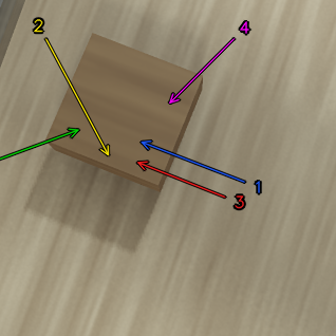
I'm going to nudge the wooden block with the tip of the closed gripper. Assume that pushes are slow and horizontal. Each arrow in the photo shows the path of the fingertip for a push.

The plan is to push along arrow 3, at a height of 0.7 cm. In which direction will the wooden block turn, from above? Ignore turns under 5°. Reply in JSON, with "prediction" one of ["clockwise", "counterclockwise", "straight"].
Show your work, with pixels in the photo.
The push goes from [225, 197] to [138, 162].
In the photo, it goes mostly left.
The center of mass is at [127, 113].
The push's line passes below the center of mass.
Pushing left, below the center of mass, turns it clockwise.
Answer: {"prediction": "clockwise"}
